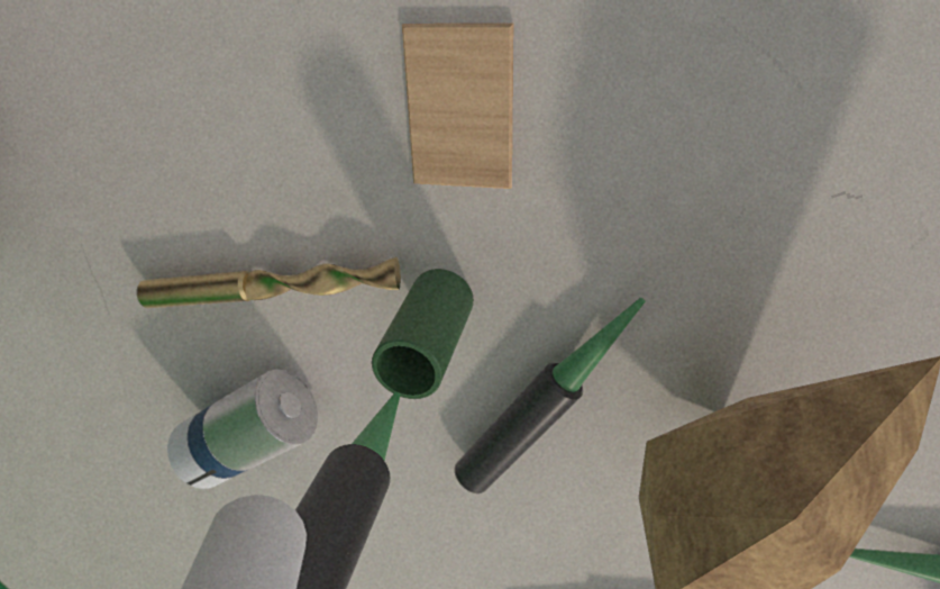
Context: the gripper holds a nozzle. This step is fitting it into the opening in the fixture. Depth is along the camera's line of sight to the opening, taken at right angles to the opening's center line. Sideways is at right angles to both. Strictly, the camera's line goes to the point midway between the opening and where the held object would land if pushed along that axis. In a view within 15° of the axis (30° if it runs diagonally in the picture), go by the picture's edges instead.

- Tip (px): (396, 395)
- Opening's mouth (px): (405, 371)
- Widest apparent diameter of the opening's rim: 61 px
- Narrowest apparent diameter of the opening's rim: 46 px
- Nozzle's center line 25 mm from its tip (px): (369, 449)
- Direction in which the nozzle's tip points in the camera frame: [0.17, -0.37, 0.91]
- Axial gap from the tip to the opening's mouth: 11 mm
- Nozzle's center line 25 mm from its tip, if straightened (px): (360, 469)
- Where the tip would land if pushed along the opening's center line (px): (409, 368)
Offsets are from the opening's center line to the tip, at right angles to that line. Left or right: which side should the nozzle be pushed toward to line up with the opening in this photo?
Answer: left
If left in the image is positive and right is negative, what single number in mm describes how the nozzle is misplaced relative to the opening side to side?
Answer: -1 mm
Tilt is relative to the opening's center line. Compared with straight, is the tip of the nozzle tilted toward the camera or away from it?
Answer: The tip is tilted 14° away from the camera.
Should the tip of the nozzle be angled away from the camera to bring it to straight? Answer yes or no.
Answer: no
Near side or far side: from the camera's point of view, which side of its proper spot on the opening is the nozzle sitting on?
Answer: Near side
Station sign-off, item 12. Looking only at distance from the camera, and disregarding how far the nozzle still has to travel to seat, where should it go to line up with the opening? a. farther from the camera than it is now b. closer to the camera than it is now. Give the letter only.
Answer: a
